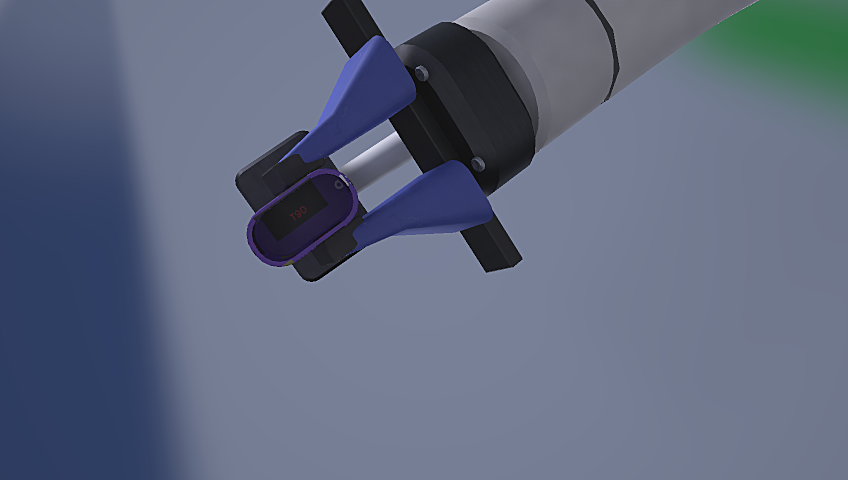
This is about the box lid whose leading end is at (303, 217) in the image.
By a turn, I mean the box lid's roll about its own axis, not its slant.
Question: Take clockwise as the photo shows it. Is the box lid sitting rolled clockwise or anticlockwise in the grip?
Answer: Anticlockwise

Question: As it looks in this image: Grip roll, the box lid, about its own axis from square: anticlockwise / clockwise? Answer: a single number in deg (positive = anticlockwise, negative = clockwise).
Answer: 3

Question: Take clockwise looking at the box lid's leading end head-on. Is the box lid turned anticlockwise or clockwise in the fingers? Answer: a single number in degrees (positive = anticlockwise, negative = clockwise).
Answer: 3
